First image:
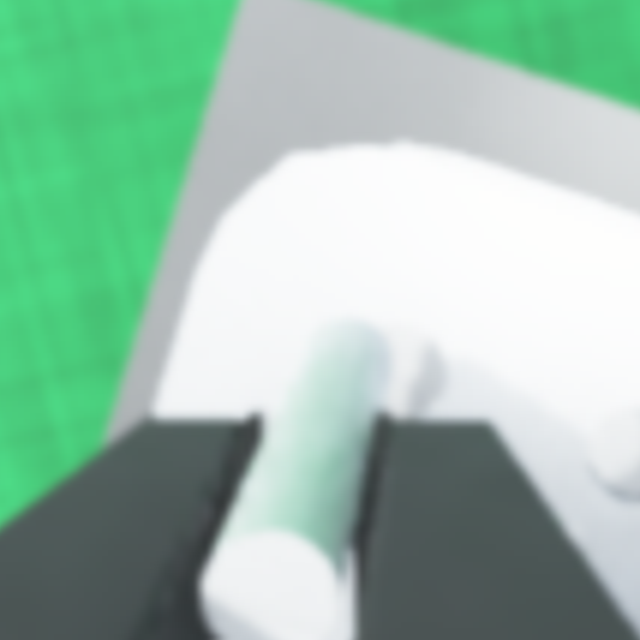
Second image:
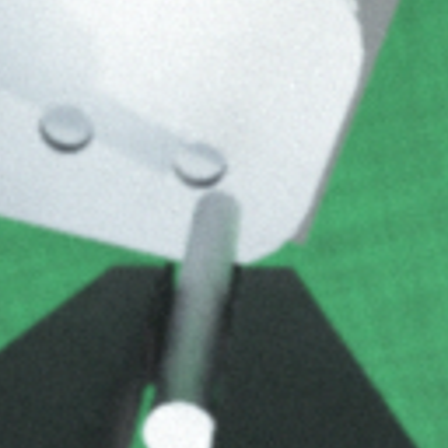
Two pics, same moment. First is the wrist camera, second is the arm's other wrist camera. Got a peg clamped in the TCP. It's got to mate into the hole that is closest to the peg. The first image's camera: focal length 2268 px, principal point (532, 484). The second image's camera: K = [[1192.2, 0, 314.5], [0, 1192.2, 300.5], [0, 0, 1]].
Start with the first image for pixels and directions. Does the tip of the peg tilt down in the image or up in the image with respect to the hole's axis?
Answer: up

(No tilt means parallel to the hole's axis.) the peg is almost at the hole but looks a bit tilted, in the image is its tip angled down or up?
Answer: its tip is angled up.

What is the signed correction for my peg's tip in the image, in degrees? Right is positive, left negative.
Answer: 3°

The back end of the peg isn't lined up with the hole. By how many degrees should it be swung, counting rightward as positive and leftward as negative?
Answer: -3°

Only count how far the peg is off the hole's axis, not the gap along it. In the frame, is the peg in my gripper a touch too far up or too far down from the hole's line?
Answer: up

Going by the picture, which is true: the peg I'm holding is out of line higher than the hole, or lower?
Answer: higher
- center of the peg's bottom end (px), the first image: (349, 360)
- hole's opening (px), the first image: (399, 372)
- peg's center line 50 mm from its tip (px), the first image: (286, 550)
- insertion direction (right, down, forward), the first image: [0.05, -0.15, 0.99]
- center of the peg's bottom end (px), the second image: (218, 213)
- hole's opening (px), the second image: (200, 166)
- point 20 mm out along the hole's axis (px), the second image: (198, 232)
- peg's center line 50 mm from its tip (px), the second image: (187, 390)
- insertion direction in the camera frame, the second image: [-0.07, -0.55, 0.83]
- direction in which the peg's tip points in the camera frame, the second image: [0.00, -0.45, 0.89]
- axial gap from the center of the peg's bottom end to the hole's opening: 0.0111 m
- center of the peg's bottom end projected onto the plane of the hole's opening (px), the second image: (218, 177)
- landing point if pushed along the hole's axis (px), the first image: (366, 347)

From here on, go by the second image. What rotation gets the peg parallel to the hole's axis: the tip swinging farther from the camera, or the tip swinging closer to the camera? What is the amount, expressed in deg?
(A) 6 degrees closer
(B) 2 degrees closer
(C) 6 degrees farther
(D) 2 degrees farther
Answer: A
